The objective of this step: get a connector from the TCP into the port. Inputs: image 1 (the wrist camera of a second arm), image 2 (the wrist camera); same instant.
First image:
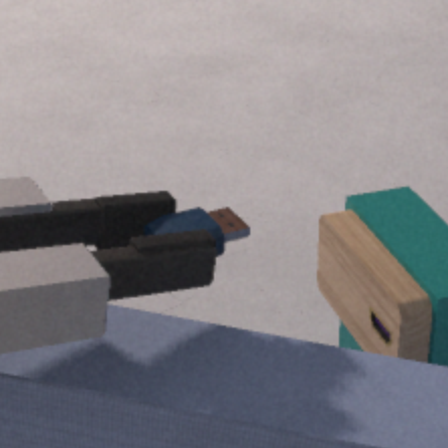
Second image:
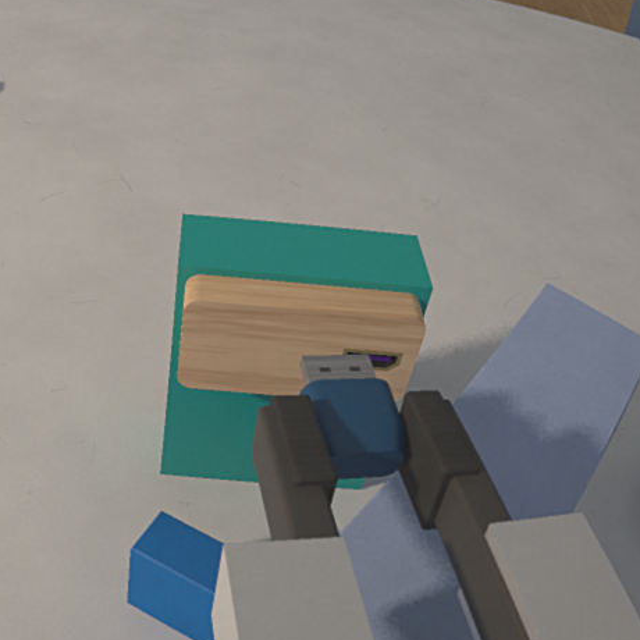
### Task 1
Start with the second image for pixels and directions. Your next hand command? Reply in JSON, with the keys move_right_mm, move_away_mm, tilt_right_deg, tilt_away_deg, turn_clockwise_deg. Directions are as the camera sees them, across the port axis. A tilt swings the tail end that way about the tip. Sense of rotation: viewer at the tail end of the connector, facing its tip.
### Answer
{"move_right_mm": 8.8, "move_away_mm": 38.7, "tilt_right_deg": -8, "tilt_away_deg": -3, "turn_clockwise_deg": 0}
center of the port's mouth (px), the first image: (380, 328)
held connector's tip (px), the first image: (239, 223)
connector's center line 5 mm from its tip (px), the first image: (224, 227)
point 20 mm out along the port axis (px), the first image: (320, 342)
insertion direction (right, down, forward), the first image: [0.88, -0.15, 0.46]
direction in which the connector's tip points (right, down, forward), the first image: [0.80, -0.22, 0.56]
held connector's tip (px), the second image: (332, 362)
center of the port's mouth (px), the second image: (371, 360)
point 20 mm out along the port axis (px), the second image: (379, 415)
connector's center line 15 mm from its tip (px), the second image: (349, 418)
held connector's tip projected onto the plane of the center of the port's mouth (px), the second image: (318, 250)
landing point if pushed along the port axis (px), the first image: (358, 203)
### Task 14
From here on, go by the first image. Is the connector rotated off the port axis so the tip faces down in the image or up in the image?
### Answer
up
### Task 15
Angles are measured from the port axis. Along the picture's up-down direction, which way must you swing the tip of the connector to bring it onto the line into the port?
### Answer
Downward
